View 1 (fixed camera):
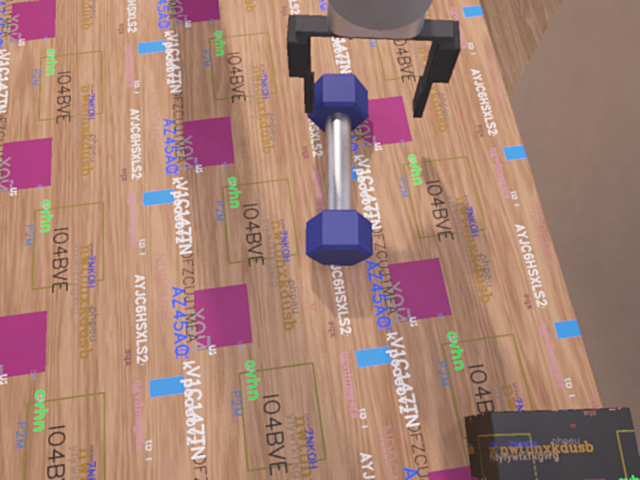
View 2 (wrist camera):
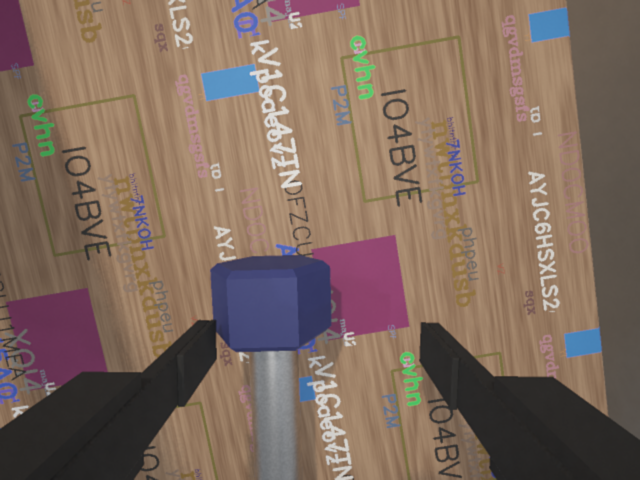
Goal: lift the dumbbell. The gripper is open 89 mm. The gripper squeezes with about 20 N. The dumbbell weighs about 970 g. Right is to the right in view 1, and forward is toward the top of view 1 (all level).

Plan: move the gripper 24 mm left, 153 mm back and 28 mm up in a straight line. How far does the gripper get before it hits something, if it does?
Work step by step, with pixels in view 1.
Path of the gripper's tip: (363, 107) to (339, 258)
Height above the table: 42 mm to 70 mm
Nothing is in the way.
Answer: All the way
